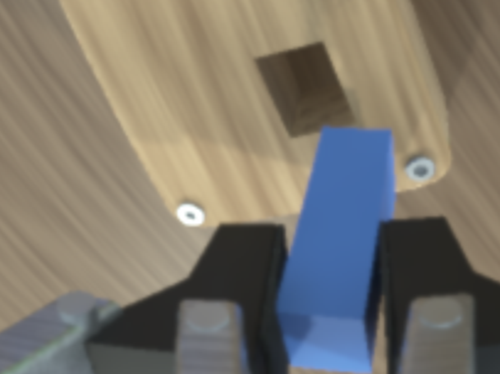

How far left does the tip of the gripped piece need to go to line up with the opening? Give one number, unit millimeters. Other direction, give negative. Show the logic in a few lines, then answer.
Leading end at [360, 161], opening at [306, 92]
Gap along the axis ≈ 5.5 mm
Pushed straight in, it lands at [362, 142]
Its miss has a component of 63.1 px right
Scale that way ≈ 6.16 px/mm
Offset = 63.1 / 6.16 = 10.2 mm
Final answer: 10.2

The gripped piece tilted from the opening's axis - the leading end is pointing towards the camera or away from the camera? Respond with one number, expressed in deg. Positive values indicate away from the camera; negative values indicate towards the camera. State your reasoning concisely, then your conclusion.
Leading end at [360, 161]
30 mm back along its center line: [330, 317]
If it were straight, that would be at [348, 297]
The difference has a component of 24.8 px away from the camera
At about 4.78 px/mm, that's 24.8 / 4.78 = 5.2 mm
Its back end leans asin(5.2 / 30) = 10° that way, so its leading end points towards the camera
Final answer: -10

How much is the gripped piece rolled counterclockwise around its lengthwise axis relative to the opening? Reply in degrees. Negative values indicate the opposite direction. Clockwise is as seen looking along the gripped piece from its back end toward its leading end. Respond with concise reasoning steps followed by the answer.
Across its leading end, its midline runs from [327, 160] to [393, 162]
Matched to the opening, that would run from [329, 166] to [392, 156]
So it's rolled about 16° clockwise
Final answer: -16

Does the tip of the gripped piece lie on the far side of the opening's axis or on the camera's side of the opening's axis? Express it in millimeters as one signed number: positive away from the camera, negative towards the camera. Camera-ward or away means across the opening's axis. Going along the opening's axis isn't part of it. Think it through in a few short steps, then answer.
Leading end at [360, 161], opening at [306, 92]
Gap along the axis ≈ 5.5 mm
Pushed straight in, it lands at [362, 142]
Its miss has a component of 41.6 px away from the camera
Scale that way ≈ 4.93 px/mm
Offset = 41.6 / 4.93 = 8.4 mm
Final answer: 8.4

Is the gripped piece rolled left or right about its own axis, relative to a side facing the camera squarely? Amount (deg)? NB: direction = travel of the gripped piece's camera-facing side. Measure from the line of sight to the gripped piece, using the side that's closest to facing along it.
Left, 11°

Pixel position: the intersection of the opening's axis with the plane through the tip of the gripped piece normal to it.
[301, 110]
